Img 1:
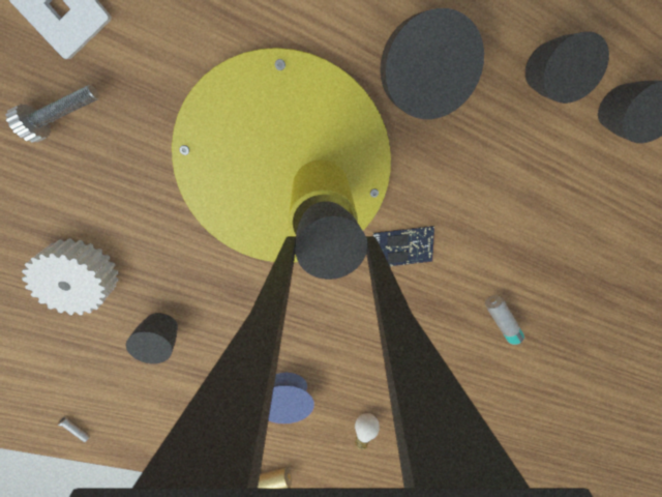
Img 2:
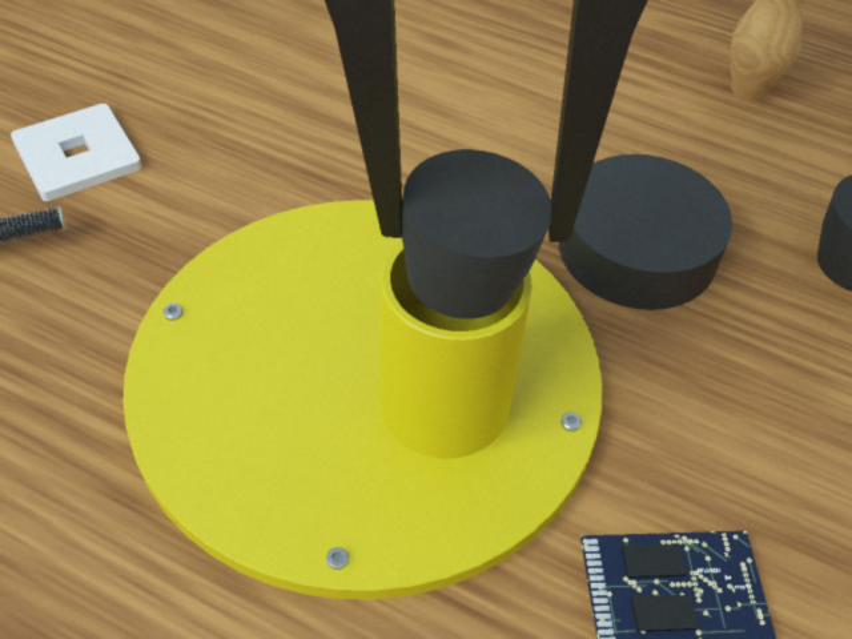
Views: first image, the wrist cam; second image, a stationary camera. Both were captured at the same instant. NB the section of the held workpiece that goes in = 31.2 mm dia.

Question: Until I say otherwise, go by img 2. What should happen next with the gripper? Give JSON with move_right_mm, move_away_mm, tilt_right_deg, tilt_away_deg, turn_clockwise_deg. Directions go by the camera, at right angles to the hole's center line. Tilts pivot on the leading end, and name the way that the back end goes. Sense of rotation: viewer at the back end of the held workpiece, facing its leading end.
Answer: {"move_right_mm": -1.0, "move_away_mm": 0.1, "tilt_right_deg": -4, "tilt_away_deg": 0, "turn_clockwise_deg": 0}
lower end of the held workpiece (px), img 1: (325, 224)
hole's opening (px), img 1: (323, 223)
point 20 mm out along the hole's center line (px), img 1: (324, 242)
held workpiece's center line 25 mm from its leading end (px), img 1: (331, 249)
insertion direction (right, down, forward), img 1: [-0.05, -0.50, 0.86]
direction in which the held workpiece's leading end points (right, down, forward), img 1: [-0.13, -0.50, 0.85]
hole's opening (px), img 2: (456, 278)
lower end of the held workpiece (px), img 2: (461, 276)
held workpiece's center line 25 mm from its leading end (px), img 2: (477, 202)
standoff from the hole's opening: 0.1 cm
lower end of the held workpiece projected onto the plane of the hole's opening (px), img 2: (461, 279)
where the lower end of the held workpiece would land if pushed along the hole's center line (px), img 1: (325, 223)
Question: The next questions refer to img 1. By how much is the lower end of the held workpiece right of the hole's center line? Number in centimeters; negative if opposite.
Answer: +0.1
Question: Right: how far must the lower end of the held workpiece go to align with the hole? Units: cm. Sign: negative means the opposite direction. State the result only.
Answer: -0.1
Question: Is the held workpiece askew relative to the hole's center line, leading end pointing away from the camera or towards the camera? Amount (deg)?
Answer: 0°
